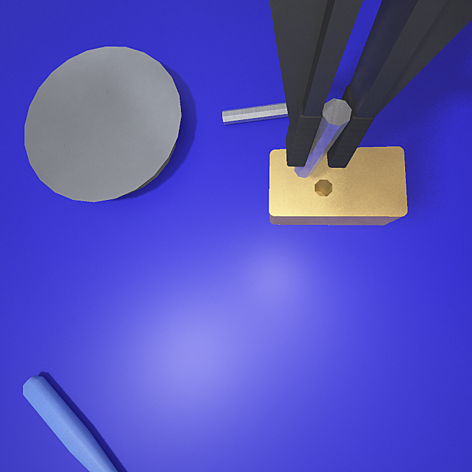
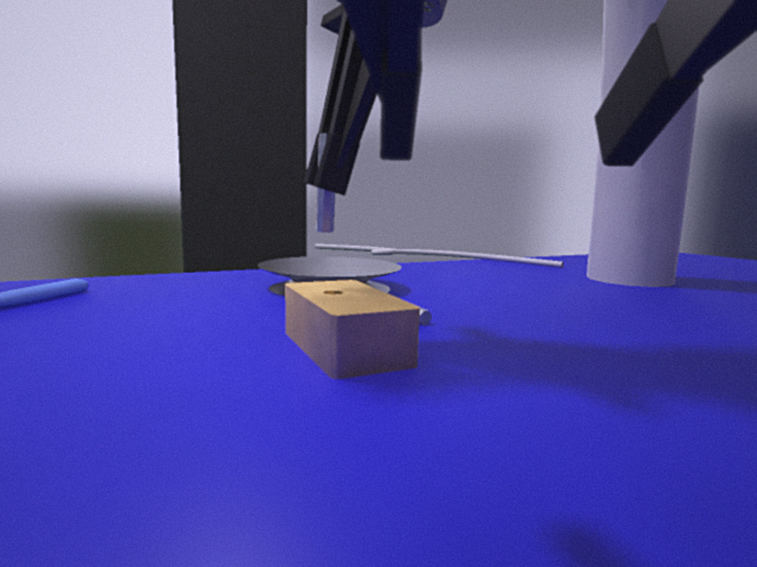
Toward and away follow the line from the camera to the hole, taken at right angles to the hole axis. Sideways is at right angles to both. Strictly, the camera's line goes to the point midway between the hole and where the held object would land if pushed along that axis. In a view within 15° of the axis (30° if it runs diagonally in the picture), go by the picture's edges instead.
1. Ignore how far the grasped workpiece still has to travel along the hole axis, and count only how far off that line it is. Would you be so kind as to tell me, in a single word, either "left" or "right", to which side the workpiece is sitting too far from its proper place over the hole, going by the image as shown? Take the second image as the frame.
left

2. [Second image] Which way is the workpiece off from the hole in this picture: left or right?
left

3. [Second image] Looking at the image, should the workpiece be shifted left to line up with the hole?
No

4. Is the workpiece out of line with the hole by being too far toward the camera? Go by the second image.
No

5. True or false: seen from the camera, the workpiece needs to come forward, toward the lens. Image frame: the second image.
True

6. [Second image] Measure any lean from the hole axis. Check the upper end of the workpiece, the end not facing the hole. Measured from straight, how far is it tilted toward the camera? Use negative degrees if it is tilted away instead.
6°
